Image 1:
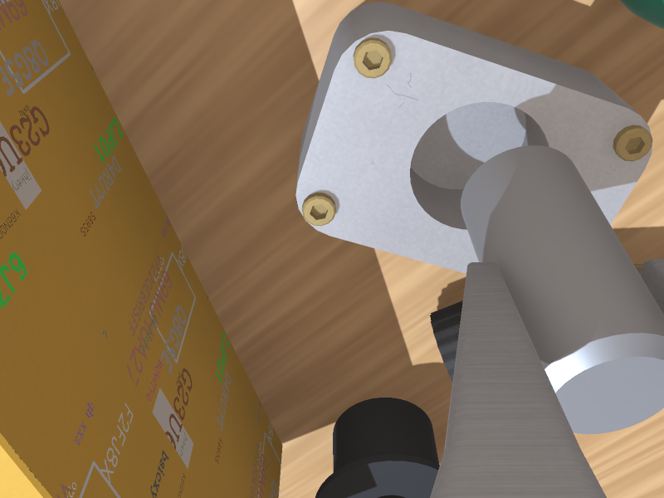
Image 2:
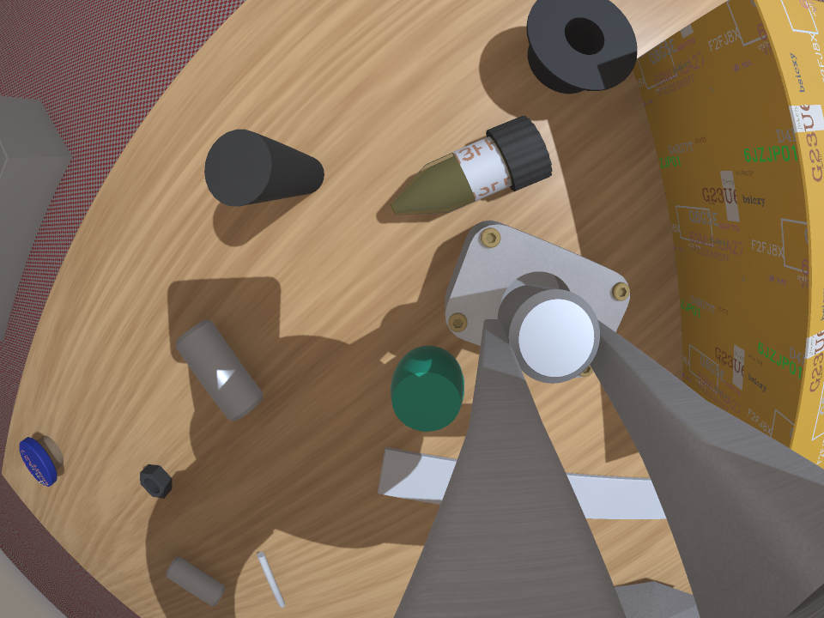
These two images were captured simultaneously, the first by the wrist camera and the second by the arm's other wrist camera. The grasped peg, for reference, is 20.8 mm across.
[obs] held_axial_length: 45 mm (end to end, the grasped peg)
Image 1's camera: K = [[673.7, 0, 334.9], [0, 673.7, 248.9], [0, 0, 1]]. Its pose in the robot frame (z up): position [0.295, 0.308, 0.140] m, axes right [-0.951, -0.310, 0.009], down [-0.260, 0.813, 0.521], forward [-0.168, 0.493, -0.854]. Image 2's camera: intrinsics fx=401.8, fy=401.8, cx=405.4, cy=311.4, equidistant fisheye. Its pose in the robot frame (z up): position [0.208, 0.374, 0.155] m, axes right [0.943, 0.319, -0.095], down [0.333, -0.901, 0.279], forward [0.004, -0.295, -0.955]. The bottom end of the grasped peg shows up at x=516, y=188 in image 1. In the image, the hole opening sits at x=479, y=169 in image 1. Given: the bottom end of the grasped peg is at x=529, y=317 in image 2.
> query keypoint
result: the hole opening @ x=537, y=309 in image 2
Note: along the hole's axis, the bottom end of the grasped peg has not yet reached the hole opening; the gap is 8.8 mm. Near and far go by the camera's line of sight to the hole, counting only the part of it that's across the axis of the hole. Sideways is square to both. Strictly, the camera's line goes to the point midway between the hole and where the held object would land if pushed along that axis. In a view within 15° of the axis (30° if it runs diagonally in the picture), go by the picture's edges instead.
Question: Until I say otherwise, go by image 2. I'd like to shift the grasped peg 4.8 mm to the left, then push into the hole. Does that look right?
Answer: Not yet. That move goes the wrong way. Tilt the grasped peg's rear end 4° to the right and 11° toward the bottom of the picture, pivoting on its tip. Move the grasped peg 4.8 mm to the right. Then push it straight in.
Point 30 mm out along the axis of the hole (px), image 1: x=517, y=252
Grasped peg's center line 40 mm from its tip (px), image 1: x=600, y=368
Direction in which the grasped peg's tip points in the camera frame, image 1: [-0.08, -0.67, 0.74]
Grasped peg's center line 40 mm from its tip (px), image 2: x=553, y=335
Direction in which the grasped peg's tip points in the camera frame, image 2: [0.17, -0.09, 0.98]
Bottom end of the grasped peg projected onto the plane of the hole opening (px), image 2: x=524, y=309
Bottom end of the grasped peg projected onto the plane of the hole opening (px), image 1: x=505, y=167
